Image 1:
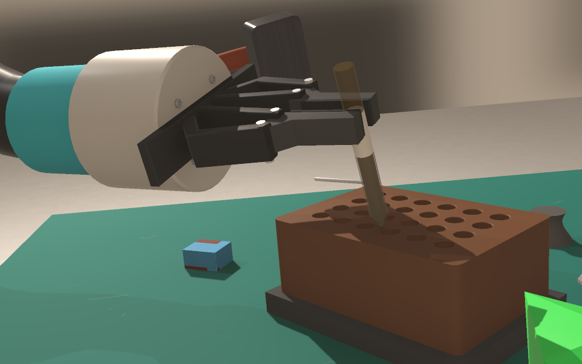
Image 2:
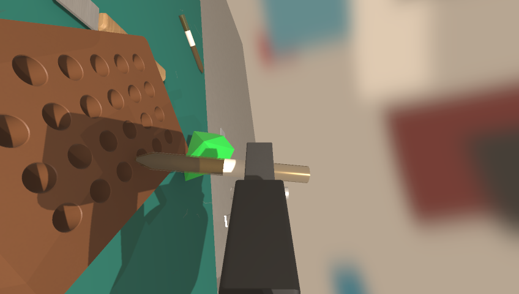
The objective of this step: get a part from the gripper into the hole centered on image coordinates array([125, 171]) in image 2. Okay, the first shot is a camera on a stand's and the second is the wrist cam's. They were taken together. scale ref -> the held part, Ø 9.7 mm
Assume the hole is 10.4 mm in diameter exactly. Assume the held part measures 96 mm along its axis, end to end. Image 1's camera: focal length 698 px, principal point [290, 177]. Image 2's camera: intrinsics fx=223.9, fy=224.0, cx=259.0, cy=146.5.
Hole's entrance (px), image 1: [365, 225]
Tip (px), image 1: [382, 226]
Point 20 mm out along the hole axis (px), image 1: [363, 190]
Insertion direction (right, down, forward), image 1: [0.08, 0.97, 0.25]
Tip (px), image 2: [135, 159]
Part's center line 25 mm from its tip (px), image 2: [182, 163]
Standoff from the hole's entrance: 0.6 mm
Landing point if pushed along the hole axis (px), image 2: [134, 159]
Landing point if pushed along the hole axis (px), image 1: [382, 227]
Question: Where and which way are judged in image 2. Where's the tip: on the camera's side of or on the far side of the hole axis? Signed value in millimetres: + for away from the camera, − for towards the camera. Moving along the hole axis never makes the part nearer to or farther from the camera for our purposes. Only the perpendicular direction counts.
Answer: +8.4
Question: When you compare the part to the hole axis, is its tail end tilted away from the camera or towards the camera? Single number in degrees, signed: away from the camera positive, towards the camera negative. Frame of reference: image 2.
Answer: +13
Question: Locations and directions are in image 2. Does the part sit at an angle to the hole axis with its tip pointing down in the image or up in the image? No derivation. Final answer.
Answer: Up
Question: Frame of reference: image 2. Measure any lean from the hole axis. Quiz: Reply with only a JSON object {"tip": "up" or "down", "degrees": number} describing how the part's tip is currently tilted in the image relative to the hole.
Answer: {"tip": "up", "degrees": 17}
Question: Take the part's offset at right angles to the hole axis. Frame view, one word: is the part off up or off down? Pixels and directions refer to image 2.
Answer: up
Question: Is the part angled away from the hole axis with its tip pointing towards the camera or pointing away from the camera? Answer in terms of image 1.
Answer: Away
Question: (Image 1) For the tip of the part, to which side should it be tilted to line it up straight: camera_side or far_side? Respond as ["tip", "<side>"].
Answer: ["tip", "camera_side"]
